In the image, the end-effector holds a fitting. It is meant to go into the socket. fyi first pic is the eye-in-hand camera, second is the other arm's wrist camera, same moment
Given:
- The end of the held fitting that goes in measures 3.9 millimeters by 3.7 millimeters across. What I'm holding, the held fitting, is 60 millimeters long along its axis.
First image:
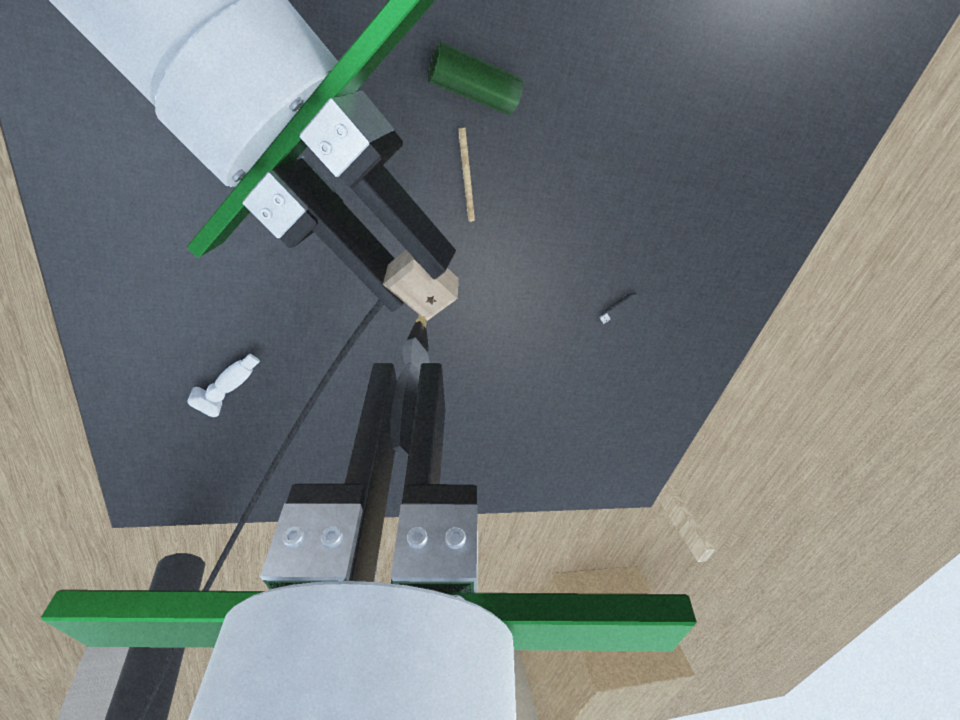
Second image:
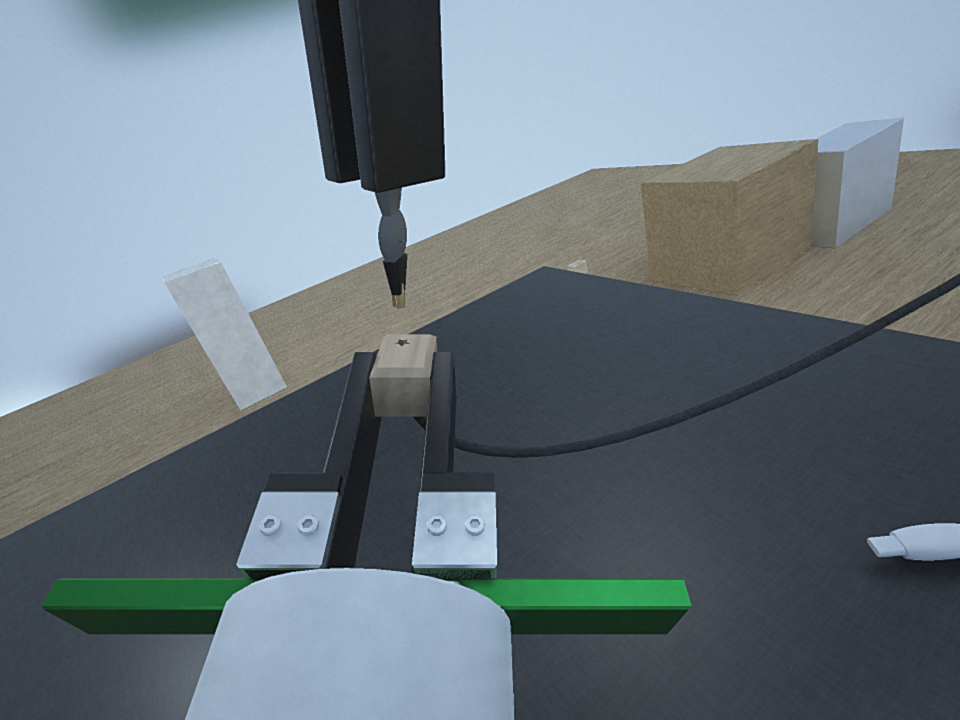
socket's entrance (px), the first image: (430, 300)
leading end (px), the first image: (421, 318)
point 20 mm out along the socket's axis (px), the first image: (426, 333)
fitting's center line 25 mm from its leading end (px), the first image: (414, 365)
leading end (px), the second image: (399, 306)
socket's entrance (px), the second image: (402, 342)
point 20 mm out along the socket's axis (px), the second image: (396, 281)
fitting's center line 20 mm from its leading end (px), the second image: (393, 238)
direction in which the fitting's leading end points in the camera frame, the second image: [0.00, 0.85, 0.53]
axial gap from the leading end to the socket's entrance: 13.4 mm
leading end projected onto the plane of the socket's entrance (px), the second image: (403, 346)
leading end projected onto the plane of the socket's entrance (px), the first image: (424, 297)
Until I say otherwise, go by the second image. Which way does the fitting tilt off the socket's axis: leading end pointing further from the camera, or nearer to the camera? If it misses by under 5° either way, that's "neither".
neither
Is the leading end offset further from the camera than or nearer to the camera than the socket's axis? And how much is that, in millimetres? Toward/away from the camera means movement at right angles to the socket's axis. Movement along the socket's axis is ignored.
2.7 mm nearer
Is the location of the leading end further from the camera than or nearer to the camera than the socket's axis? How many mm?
2.7 mm nearer
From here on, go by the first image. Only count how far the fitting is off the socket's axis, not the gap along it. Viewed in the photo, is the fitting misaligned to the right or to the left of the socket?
Left
